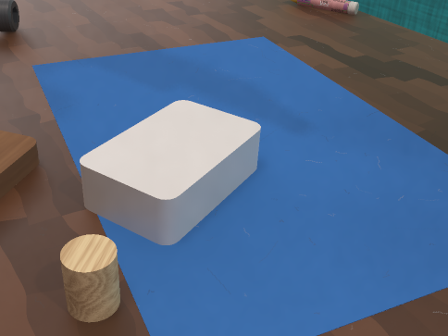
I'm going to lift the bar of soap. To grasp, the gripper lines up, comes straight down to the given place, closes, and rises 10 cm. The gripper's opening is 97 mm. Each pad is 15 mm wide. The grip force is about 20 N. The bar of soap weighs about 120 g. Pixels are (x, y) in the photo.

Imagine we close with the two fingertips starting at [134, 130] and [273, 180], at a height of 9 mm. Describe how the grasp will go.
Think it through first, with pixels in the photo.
Way in: clear.
The fingers overlap it by 18 mm from their tips.
Width at the pads: 59 mm
Once gripped, the pads press on it head-on.
Weight: about 120 g
Center of mass: [175, 163], 22 mm horizontally from the middle of where it's gripped
The pads can hold that.
Answer: It's held firmly, and lifts cleanly.
